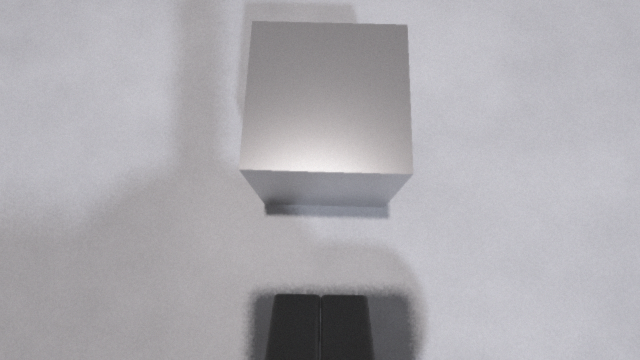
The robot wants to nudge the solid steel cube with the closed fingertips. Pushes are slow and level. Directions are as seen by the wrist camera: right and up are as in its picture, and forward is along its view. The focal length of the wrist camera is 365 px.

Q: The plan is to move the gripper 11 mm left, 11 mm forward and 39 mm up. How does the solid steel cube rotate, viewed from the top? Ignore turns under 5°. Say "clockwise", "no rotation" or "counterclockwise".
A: clockwise
